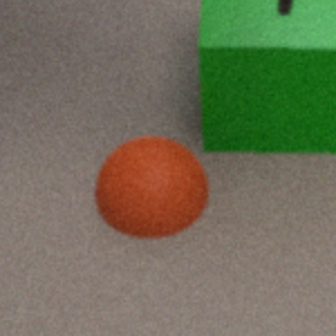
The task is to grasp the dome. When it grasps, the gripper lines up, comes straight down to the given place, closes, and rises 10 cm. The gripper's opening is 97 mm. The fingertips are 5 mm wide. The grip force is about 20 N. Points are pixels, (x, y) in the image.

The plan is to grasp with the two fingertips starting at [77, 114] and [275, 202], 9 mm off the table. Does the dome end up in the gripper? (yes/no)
no
